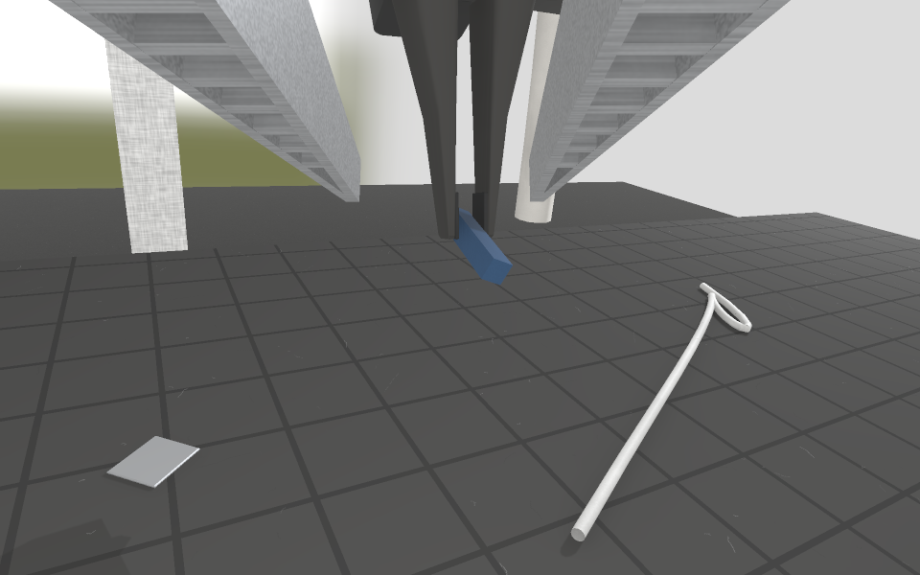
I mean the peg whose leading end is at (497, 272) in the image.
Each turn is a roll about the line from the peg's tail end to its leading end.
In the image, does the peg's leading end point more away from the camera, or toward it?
Toward
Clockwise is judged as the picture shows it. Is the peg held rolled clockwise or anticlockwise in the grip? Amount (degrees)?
Clockwise, 21.0°
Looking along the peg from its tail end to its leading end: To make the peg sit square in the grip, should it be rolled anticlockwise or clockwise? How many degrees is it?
Clockwise, 21.0°
